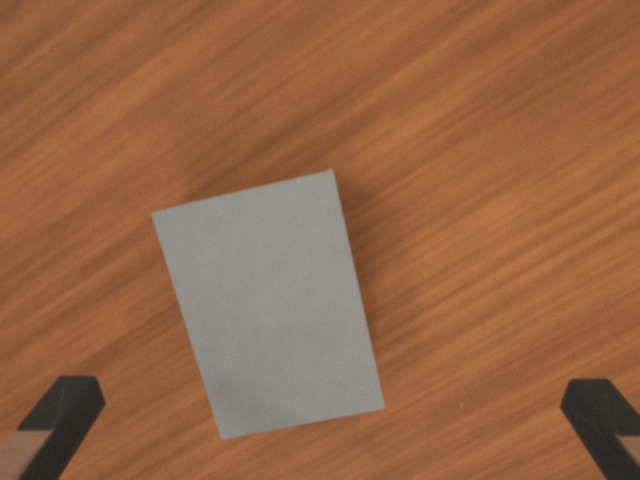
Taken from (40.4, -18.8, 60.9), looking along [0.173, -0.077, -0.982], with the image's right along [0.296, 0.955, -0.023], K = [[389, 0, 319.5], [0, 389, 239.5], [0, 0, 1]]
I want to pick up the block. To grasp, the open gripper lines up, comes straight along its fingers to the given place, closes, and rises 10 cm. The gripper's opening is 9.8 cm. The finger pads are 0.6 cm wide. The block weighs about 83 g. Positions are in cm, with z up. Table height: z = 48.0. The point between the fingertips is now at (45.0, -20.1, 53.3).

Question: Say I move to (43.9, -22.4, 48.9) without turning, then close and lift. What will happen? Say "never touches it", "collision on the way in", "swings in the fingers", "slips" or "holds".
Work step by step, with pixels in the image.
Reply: Open fingertips: (104, 301) and (403, 302)
Their height above the table: 0.9 cm
Way in: clear.
The fingers overlap it by 1.9 cm from their tips.
Width at the pads: 5.1 cm
Once gripped, the pads press on it about 5° from head-on.
Weight: about 83 g
Center of mass: (279, 298)
The pads can hold that.
Answer: holds

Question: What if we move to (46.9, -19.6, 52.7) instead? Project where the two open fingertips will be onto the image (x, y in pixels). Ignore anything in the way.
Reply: (167, 440) and (584, 444)

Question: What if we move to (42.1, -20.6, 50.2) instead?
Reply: (111, 242) and (461, 241)

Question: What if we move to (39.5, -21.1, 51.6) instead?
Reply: (16, 156) and (431, 153)
